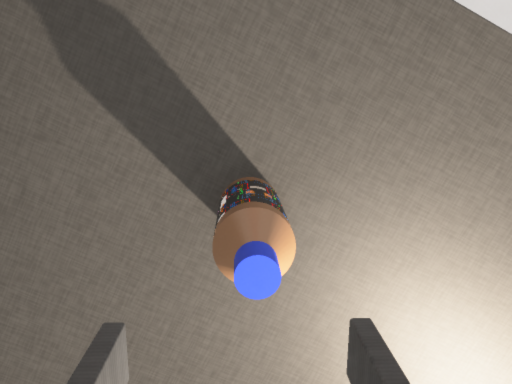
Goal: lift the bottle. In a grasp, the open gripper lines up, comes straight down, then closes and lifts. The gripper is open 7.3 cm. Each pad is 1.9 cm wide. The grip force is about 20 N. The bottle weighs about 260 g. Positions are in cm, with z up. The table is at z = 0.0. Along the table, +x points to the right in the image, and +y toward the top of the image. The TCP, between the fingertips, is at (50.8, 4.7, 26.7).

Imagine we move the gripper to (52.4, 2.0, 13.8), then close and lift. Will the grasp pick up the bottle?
Yes.
